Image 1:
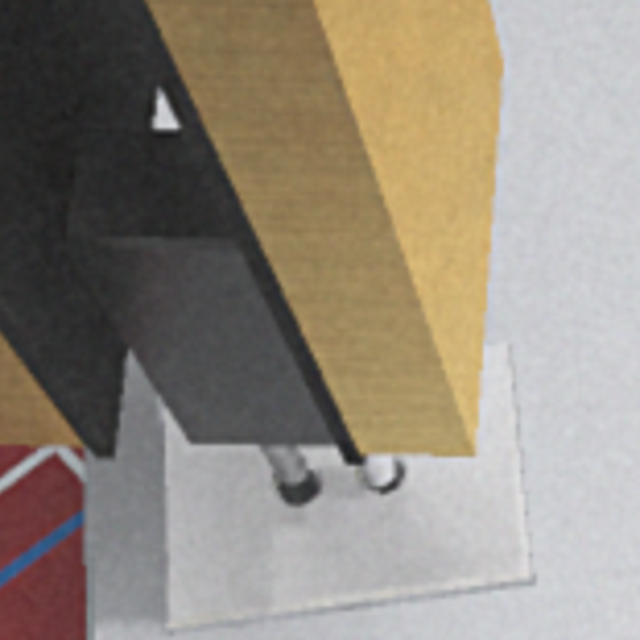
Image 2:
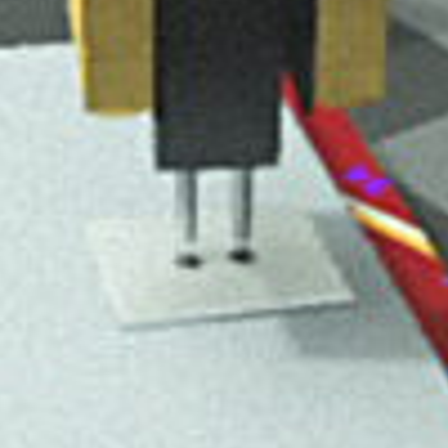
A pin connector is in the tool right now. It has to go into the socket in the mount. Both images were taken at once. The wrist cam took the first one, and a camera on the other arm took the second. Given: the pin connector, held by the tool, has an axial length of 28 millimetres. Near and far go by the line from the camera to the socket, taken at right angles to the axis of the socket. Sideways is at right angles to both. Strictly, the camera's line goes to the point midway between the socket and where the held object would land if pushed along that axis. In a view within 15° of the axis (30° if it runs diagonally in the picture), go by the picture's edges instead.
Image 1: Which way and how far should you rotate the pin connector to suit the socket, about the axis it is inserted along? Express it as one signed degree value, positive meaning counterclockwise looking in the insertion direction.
+9°

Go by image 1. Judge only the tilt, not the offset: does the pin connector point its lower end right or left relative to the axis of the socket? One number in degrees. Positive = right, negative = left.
0

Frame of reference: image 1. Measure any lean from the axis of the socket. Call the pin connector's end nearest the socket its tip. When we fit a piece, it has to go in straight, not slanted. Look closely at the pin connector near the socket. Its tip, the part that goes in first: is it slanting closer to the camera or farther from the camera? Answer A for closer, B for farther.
B

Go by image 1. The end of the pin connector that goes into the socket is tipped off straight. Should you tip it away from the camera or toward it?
toward

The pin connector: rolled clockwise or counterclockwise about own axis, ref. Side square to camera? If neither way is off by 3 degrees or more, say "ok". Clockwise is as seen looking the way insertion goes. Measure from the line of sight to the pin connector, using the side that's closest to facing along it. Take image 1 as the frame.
clockwise

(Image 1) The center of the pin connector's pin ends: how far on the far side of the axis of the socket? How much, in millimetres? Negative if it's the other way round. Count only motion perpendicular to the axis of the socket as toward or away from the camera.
-1

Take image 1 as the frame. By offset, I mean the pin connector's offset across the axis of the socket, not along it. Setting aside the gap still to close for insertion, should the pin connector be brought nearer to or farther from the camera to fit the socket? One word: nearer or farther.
farther
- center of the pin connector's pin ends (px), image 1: x=335, y=469
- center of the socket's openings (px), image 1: x=339, y=477
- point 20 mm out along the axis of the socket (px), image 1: x=231, y=265
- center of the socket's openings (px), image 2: x=215, y=257
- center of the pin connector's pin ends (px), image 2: x=213, y=238
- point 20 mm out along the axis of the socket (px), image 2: x=230, y=65
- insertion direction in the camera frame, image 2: [-0.05, 0.81, 0.58]
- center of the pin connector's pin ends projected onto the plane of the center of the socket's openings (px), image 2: x=212, y=253
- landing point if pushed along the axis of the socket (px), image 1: x=343, y=485
